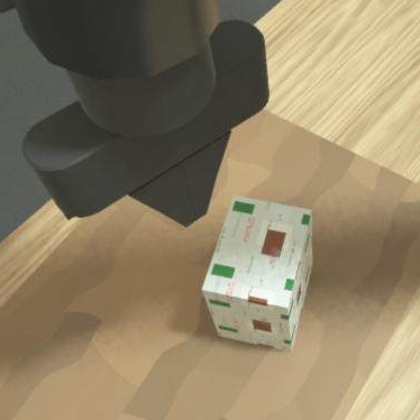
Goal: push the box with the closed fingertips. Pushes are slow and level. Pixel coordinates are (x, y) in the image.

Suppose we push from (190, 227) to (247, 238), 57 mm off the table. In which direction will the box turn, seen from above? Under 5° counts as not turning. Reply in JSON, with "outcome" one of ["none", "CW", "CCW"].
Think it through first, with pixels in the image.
In the image, it goes mostly right.
The center of mass is at (263, 275). Projected to the push's height, it's at (262, 271).
The push's line passes above the center of mass.
Pushing right, above the center of mass, turns it clockwise.
Answer: {"outcome": "CW"}
